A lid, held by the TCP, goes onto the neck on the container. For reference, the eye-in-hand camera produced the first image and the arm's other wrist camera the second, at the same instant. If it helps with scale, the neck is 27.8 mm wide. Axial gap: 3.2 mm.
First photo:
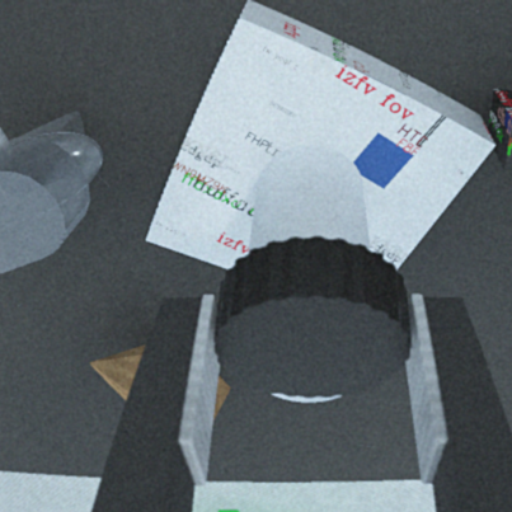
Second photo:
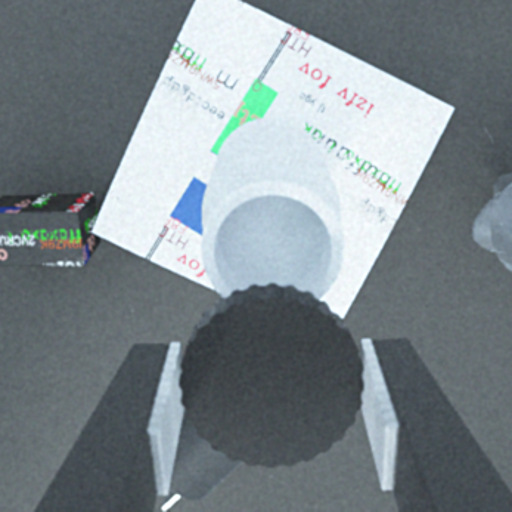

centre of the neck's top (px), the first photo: [309, 365]
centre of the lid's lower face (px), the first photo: [313, 298]
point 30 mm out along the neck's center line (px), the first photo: [309, 490]
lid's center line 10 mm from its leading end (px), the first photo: [312, 345]
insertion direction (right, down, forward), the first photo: [-0.03, -0.74, 0.67]
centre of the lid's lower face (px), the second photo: [270, 365]
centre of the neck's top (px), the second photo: [273, 252]
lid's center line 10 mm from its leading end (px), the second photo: [271, 382]
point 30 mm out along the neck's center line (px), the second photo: [275, 318]
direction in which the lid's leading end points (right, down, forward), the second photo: [-0.06, 0.04, 1.00]
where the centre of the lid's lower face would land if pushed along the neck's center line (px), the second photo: [270, 358]
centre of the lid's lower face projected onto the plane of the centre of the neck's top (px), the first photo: [313, 286]
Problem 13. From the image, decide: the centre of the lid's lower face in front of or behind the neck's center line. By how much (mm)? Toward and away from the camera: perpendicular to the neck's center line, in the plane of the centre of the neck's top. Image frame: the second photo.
23 mm behind
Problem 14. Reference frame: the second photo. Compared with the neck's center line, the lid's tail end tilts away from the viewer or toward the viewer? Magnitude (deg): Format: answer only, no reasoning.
10 degrees toward
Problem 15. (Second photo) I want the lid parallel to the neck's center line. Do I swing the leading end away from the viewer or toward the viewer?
toward
